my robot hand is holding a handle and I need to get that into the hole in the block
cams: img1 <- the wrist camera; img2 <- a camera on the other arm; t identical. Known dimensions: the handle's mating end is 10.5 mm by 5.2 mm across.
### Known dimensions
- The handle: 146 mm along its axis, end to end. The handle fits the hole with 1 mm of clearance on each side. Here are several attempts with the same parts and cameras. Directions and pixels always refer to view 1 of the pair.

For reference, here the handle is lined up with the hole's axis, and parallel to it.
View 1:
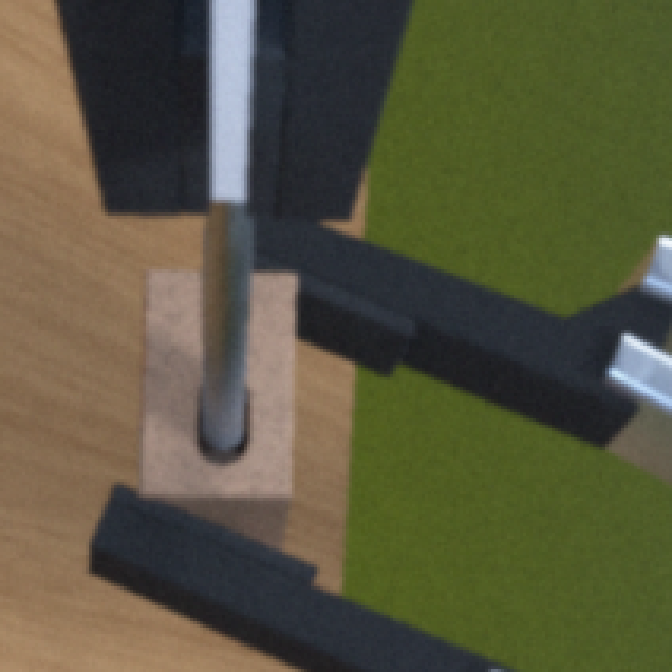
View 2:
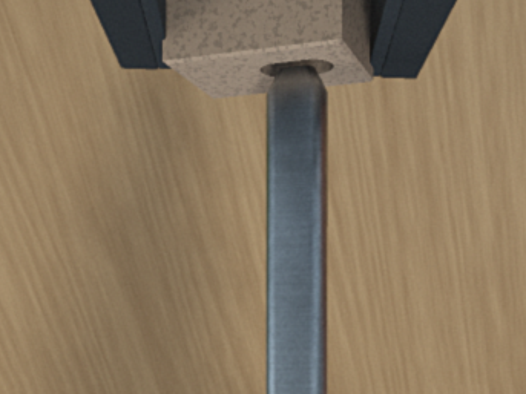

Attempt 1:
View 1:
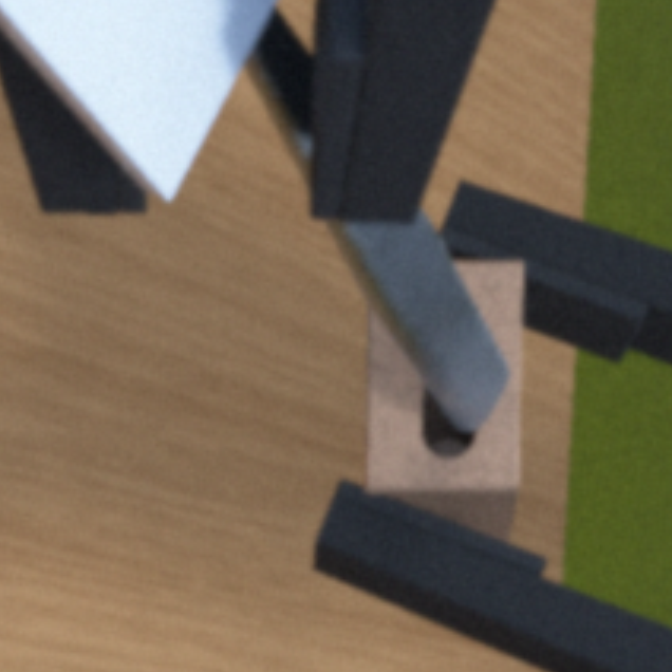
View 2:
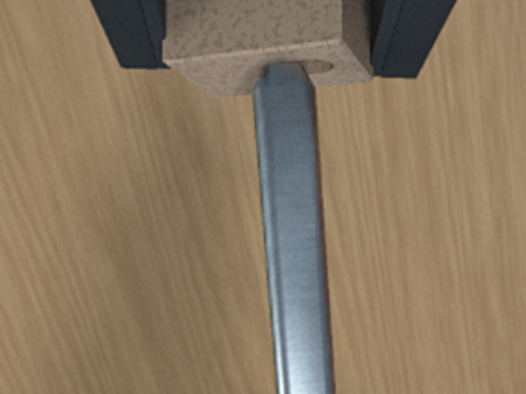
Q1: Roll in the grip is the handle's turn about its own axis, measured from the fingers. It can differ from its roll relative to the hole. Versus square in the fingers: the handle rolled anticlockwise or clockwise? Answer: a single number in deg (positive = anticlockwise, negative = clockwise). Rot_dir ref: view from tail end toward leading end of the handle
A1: -29

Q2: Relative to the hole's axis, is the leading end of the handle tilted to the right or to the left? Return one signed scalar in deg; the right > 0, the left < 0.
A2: +11

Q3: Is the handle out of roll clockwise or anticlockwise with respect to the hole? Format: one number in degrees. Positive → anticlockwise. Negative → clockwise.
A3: -29

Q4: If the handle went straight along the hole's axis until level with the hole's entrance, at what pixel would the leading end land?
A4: (484, 403)

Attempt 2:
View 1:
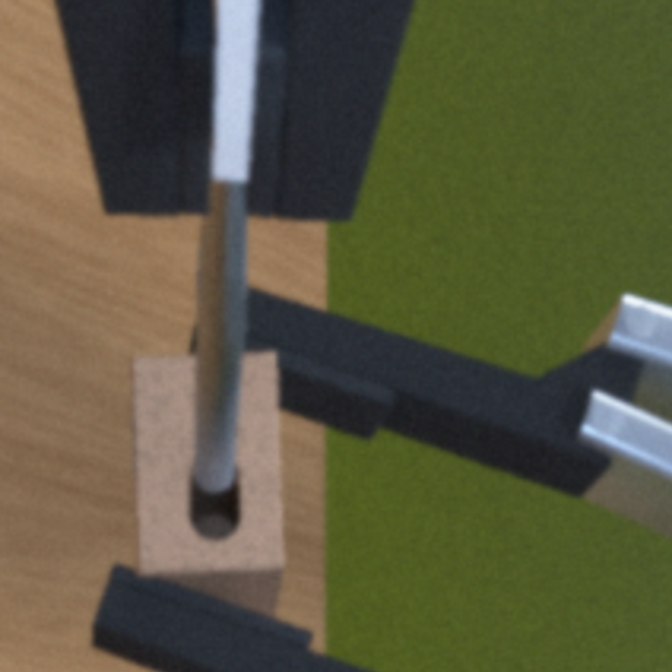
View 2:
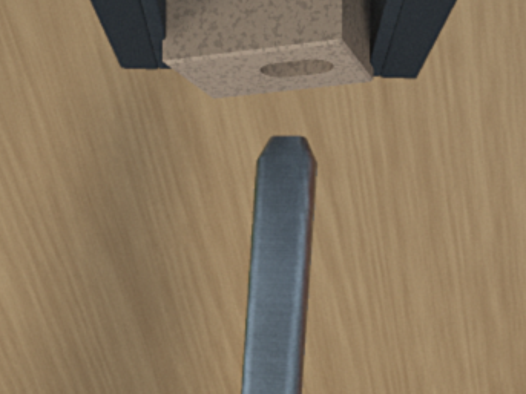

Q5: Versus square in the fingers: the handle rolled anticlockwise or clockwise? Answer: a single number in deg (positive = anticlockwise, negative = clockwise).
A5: 0

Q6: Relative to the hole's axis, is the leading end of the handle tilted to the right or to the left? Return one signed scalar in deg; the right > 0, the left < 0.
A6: -1

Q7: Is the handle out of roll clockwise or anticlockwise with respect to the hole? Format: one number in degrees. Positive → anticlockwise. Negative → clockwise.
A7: -3

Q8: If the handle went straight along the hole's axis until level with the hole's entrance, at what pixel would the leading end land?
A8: (213, 485)

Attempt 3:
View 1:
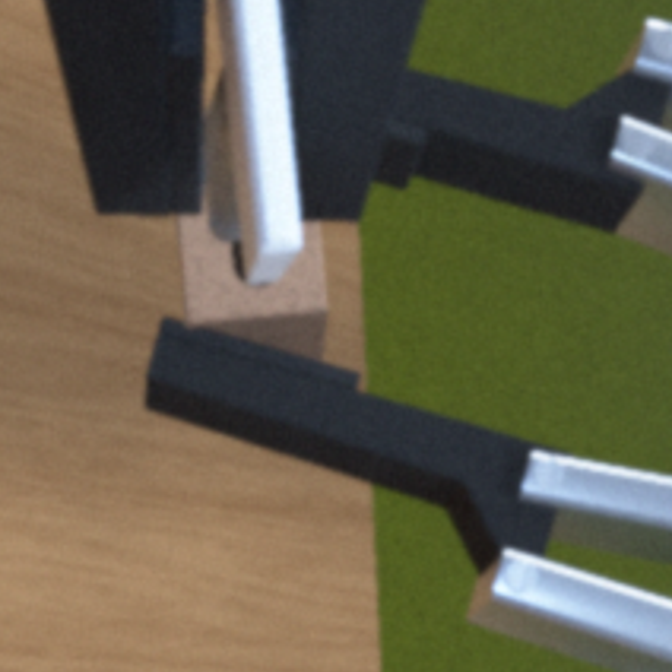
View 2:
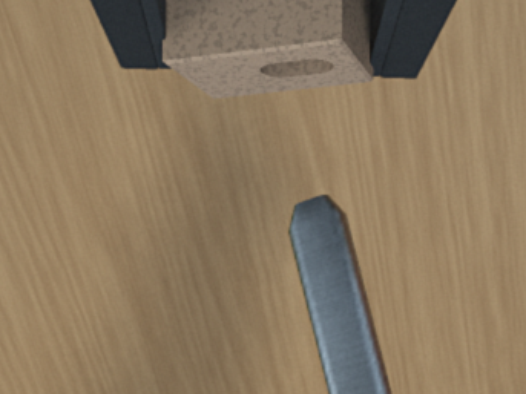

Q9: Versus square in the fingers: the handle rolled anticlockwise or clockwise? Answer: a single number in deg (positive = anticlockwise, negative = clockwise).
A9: +8

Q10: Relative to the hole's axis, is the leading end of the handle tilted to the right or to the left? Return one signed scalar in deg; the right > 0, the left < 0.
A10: -1

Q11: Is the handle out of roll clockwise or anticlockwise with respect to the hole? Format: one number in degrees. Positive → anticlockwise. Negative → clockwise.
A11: +1

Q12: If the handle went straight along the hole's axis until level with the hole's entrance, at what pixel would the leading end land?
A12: (229, 255)

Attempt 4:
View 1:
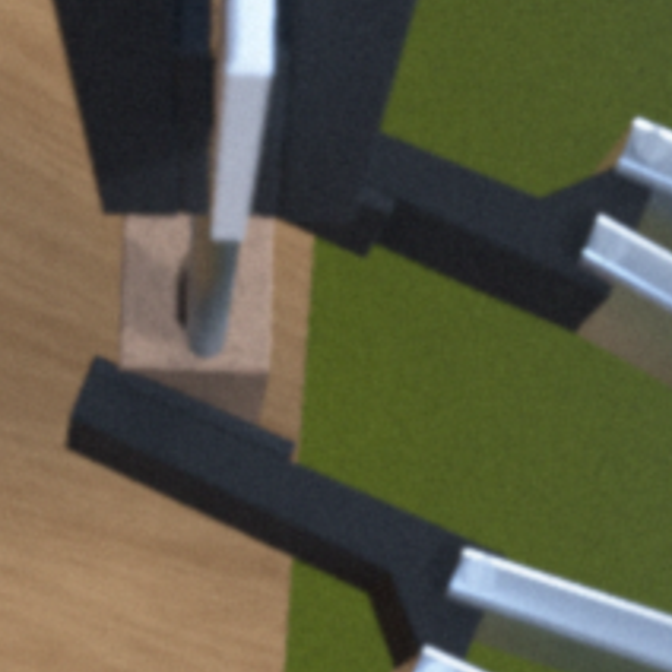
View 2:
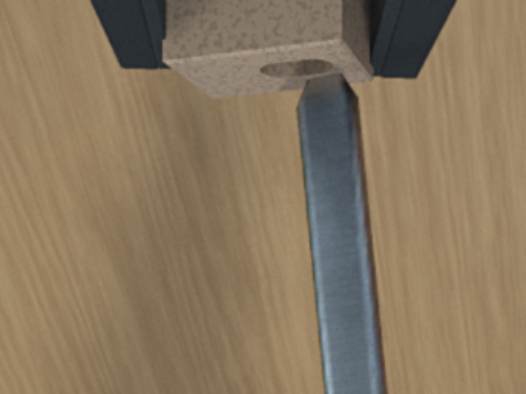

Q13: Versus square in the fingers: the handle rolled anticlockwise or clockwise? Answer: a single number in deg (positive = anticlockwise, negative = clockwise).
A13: 0

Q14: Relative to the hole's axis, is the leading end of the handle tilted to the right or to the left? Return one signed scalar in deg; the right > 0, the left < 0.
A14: 0

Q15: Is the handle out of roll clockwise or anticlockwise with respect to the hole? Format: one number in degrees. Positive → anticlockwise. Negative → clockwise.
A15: 0

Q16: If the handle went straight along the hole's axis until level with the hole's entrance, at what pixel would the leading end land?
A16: (205, 329)
